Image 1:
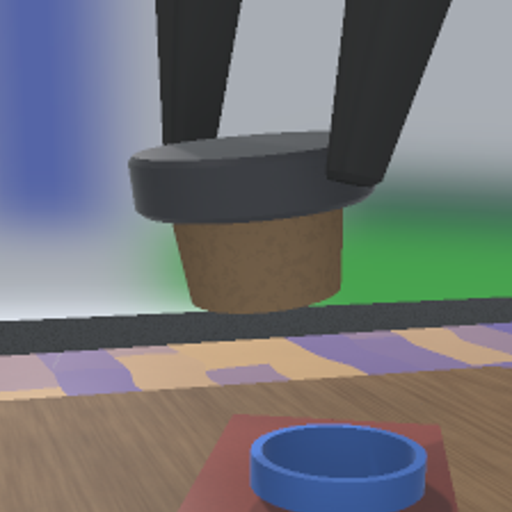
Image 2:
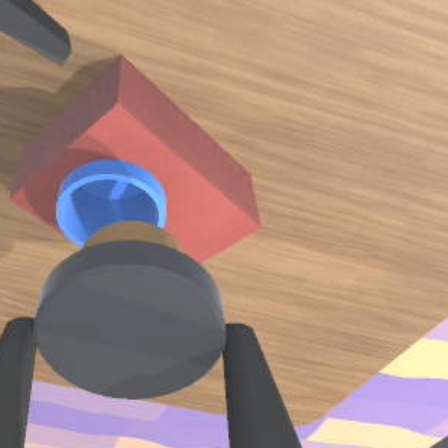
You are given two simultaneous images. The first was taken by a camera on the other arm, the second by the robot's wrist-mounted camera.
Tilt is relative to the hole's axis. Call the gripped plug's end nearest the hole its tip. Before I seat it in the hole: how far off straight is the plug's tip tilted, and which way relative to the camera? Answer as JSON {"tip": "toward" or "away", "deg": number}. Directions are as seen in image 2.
{"tip": "away", "deg": 9}
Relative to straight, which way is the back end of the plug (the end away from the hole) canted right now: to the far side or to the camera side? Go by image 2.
Camera side
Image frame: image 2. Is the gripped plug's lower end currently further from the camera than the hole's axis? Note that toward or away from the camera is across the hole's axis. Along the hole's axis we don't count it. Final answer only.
No
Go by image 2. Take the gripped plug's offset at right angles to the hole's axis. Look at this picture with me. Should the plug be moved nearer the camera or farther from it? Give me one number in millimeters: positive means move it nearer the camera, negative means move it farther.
-12.9 mm
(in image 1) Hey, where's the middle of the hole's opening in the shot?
(338, 450)
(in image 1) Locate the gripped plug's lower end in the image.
(266, 292)
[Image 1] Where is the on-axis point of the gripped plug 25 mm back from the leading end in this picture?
(250, 147)
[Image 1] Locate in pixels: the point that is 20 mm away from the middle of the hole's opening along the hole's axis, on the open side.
(343, 347)
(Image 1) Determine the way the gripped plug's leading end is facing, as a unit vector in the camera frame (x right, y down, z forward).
[0.07, 0.93, 0.36]
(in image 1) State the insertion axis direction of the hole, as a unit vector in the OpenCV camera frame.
[-0.04, 0.97, 0.25]
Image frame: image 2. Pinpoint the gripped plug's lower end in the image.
(132, 264)
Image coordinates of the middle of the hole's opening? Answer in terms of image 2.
(110, 216)
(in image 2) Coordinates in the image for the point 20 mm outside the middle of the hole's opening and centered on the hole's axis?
(107, 266)
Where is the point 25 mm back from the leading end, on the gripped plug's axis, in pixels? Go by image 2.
(129, 339)
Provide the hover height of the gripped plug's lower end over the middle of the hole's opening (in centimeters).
3.03 cm
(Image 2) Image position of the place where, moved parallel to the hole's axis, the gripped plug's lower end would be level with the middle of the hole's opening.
(134, 185)
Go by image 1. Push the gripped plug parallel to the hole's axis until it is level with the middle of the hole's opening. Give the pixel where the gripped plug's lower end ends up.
(262, 452)
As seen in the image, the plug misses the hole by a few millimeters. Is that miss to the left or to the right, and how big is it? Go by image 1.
To the left, 14.2 mm
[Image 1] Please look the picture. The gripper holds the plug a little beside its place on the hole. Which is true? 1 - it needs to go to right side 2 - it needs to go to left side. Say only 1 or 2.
1
